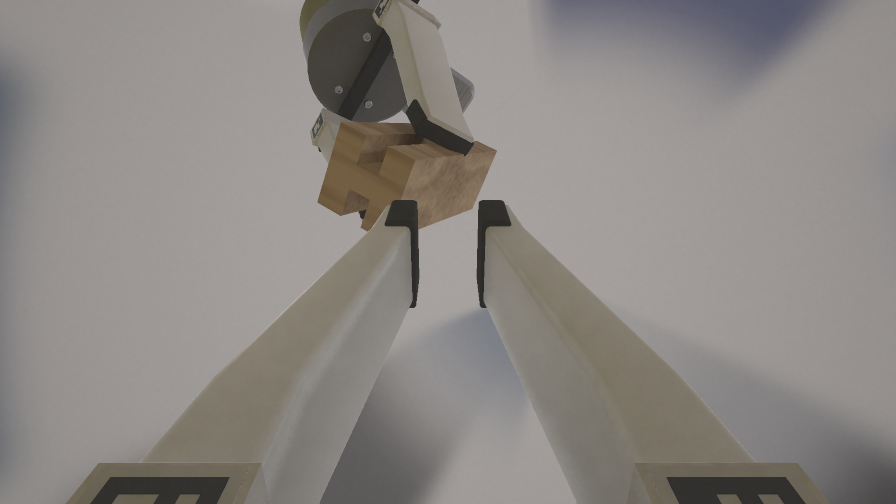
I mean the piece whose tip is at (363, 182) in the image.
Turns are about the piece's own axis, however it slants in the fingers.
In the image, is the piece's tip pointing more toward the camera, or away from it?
Toward

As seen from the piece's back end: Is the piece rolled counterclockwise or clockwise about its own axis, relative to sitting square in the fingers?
Clockwise

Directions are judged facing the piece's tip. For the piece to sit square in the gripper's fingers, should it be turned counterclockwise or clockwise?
Clockwise

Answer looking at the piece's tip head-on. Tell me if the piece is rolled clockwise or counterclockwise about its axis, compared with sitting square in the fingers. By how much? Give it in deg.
Counterclockwise, 14 degrees
